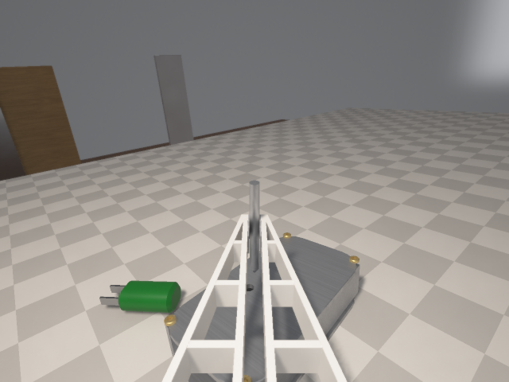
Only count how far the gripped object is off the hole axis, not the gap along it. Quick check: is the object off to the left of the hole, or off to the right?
It's off to the right.
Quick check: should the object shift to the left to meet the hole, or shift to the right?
It should shift to the left.
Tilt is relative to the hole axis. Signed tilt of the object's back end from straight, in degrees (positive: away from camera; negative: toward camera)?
-6.1°
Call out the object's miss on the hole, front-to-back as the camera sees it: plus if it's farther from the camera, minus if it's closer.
-1.7 mm
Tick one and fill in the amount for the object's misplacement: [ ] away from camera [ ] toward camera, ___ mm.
Toward camera, 1.7 mm
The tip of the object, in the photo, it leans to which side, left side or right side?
left
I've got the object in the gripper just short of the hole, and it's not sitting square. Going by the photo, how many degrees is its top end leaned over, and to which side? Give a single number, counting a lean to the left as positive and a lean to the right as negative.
-3.6°
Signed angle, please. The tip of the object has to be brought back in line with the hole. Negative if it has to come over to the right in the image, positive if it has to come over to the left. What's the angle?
-3.6°
